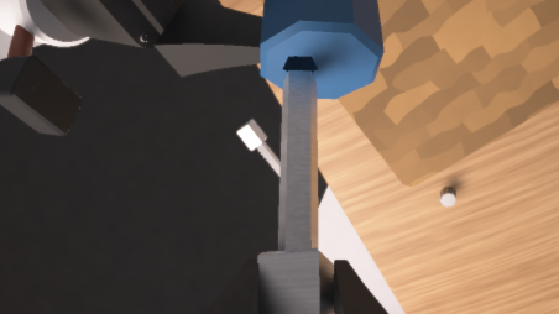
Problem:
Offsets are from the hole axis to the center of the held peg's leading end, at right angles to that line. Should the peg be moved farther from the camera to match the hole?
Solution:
No

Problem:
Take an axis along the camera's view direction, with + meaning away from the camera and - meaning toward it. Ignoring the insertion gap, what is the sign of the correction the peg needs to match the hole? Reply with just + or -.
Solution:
-
